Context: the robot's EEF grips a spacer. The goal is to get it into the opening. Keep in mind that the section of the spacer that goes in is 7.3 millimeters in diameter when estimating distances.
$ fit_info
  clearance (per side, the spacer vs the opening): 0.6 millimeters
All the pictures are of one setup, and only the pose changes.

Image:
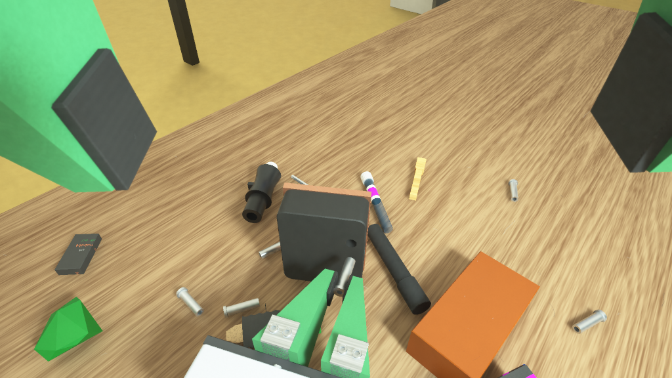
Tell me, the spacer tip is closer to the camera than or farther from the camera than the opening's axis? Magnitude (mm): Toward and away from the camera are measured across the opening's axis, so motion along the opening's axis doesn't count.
4 mm farther
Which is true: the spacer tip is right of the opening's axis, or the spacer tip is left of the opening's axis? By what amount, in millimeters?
1 mm right
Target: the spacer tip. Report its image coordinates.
(350, 260)
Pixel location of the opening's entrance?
(351, 243)
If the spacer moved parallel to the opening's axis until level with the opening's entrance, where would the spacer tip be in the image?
(352, 247)

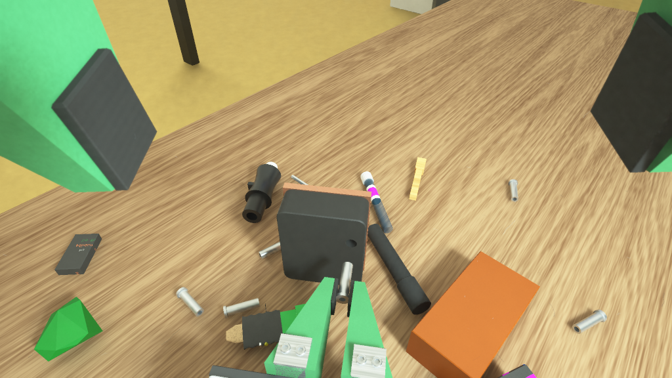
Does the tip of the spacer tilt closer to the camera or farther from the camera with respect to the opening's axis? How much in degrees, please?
0°
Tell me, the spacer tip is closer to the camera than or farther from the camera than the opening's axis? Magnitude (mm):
0 mm
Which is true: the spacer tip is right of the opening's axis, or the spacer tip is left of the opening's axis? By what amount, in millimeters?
0 mm
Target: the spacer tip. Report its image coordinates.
(347, 265)
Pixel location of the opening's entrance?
(351, 243)
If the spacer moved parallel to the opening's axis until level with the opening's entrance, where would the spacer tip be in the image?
(351, 243)

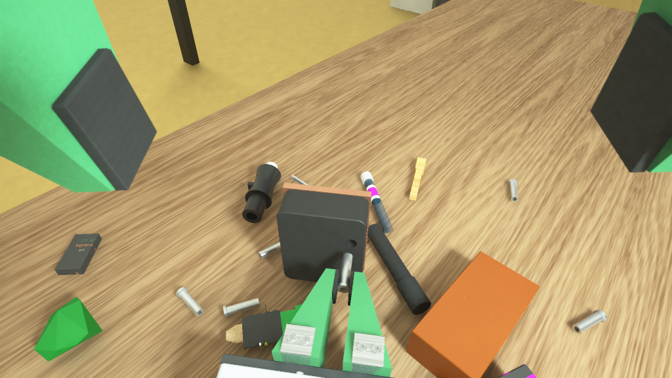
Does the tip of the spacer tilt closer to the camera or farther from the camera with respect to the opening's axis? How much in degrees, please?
3° closer
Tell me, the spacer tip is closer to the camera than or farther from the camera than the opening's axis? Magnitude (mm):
6 mm farther
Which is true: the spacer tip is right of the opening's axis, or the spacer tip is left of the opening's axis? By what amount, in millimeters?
1 mm left
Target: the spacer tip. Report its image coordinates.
(347, 255)
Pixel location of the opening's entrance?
(351, 243)
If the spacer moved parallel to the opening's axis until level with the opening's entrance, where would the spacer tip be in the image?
(349, 248)

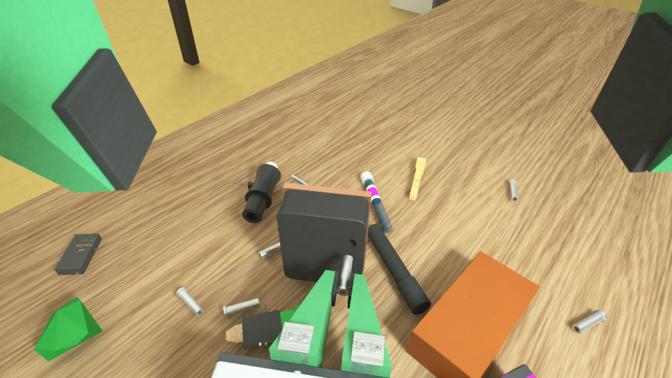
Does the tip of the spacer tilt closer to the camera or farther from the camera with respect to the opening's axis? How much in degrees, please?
6° closer
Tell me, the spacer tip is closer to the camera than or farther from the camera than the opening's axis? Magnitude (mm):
5 mm farther
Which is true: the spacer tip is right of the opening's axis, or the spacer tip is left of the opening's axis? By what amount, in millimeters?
1 mm left
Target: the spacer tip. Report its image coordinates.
(348, 257)
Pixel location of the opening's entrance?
(351, 243)
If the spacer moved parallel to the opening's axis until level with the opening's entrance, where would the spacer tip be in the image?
(349, 247)

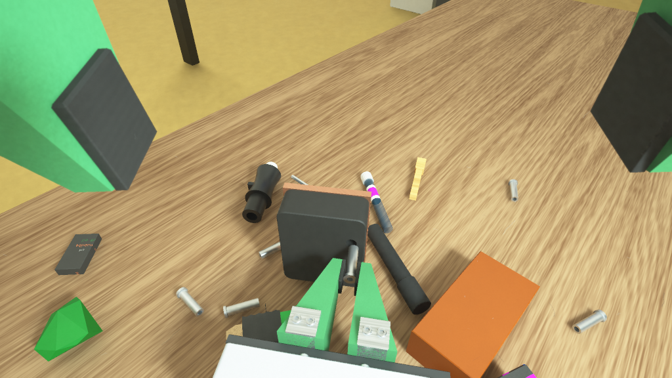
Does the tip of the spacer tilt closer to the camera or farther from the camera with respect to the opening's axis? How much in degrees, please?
0°
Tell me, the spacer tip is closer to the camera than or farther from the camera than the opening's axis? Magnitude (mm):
3 mm farther
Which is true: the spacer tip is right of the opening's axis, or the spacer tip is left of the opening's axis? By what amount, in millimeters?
2 mm right
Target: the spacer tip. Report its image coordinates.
(353, 248)
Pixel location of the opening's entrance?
(351, 243)
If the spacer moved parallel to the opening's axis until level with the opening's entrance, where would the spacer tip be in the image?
(353, 246)

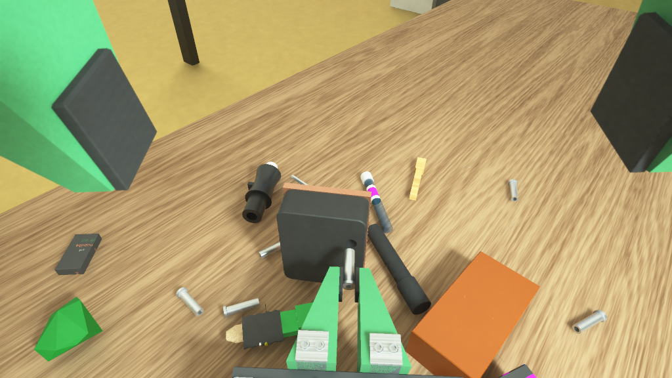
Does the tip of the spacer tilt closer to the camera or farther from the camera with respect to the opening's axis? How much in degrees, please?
6° closer
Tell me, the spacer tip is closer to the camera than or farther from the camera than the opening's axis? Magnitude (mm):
3 mm closer
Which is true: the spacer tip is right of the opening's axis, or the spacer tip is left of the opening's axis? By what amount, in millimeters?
0 mm
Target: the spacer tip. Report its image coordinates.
(349, 251)
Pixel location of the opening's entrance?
(351, 243)
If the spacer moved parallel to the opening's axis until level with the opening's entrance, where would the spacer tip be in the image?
(351, 240)

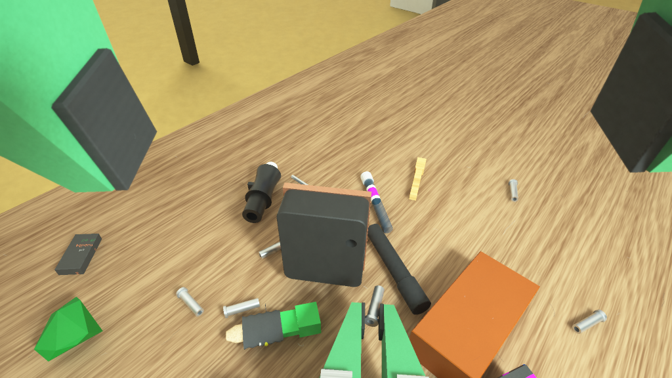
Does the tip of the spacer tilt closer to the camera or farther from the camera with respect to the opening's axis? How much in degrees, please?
4° farther
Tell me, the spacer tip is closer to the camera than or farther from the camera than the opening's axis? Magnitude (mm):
15 mm farther
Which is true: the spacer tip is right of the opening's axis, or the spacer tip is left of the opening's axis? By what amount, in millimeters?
24 mm right
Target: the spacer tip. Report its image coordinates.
(379, 288)
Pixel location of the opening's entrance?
(351, 243)
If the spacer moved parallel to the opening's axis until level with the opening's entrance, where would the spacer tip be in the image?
(381, 260)

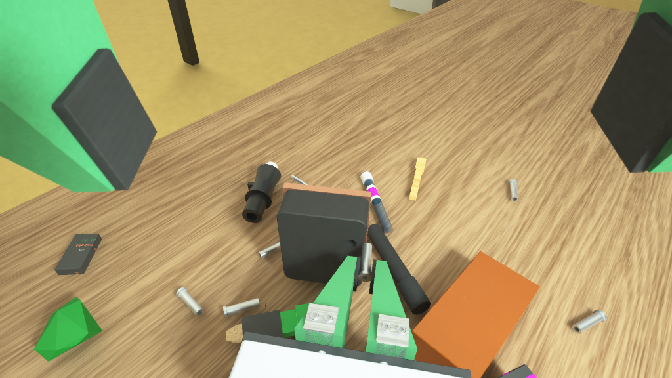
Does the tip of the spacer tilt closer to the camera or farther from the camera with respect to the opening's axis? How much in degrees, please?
1° closer
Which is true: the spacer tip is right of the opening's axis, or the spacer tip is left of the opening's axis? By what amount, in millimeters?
12 mm right
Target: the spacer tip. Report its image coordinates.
(367, 245)
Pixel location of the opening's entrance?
(351, 243)
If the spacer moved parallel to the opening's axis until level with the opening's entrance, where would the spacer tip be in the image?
(367, 245)
